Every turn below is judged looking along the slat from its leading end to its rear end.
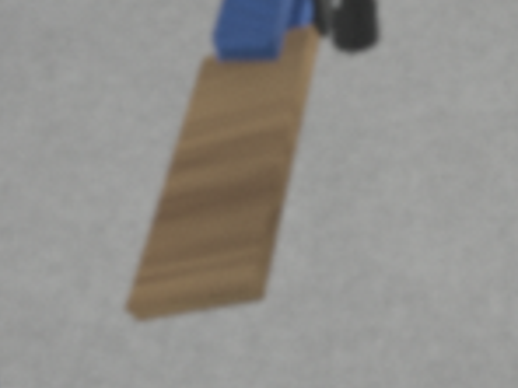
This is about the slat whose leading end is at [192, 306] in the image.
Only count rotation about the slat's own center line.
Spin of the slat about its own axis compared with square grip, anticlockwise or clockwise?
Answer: Anticlockwise
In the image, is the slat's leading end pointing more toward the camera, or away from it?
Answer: Toward
